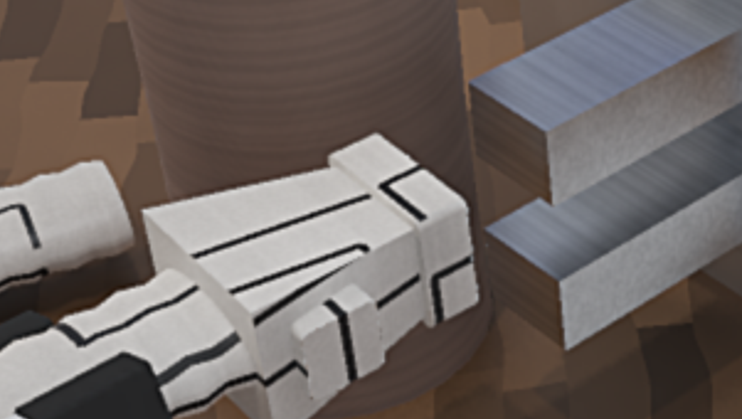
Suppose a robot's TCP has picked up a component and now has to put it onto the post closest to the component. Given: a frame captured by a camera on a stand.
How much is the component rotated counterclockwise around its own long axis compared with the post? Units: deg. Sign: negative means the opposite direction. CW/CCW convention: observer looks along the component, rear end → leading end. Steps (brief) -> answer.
Across its leading end, its midline runs from (419, 164) to (434, 268)
Matched to the post, that would run from (419, 164) to (433, 267)
So it's rolled about 1° counterclockwise
Final answer: 1
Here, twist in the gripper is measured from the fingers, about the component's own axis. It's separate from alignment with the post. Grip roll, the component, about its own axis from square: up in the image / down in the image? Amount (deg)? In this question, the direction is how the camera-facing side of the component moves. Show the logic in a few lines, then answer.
Across its leading end, its midline runs from (419, 164) to (434, 268)
Square in the fingers, that would run from (407, 158) to (445, 275)
So it's rolled about 20° down in the image
Final answer: down, 20°
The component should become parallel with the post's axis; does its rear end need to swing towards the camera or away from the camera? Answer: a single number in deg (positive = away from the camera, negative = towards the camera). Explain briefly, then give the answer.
If it were straight, the component would be seen about 65° from end-on
It's seen about 67° from end-on
Its rear end leans 67 - 65 = 2° away from the camera, so its leading end points towards the camera
Final answer: -2
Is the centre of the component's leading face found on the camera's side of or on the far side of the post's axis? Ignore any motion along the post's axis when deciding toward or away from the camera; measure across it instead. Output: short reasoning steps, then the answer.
Leading end at (426, 217), post at (510, 143)
Gap along the axis ≈ 16.8 mm
Pushed straight on, it lands at (512, 170)
Its miss has a component of 10.0 px away from the camera
Scale that way ≈ 2.98 px/mm
Offset = 10.0 / 2.98 = 3.4 mm
Final answer: far side
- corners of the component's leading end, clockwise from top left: (374, 130), (466, 200), (480, 305), (390, 232)
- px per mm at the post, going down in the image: 6.4
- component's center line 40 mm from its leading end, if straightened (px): (198, 339)
